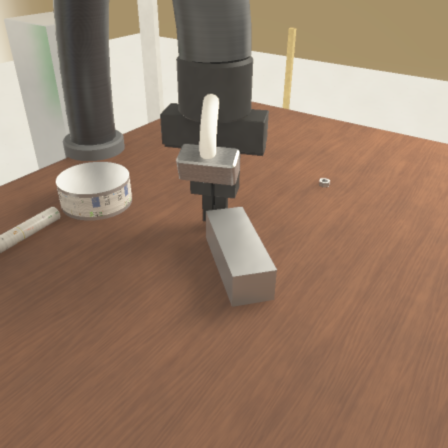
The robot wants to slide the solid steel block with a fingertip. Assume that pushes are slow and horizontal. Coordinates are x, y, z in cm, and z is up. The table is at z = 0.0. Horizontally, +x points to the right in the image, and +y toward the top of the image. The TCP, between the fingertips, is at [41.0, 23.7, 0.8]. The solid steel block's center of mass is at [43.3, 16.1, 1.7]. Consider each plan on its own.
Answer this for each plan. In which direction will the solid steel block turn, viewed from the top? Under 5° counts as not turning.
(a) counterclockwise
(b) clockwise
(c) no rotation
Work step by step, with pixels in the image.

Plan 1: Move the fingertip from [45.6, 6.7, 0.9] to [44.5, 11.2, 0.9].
Center of mass: [237, 252]
Path: [268, 328] to [252, 292]
The line of the push goes through the center of mass.
That leaves almost no lever to turn it.
Answer: c

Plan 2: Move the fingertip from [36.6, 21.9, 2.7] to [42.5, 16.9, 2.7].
Center of mass: [237, 252]
Path: [174, 213] to [229, 240]
Looking along the push, its line passes 0.1 cm left of the center of mass.
The fingertip meets that side 54° from head-on, so it slides along it, and the force ends up left of the center of mass.
That turns it clockwise.
Answer: b
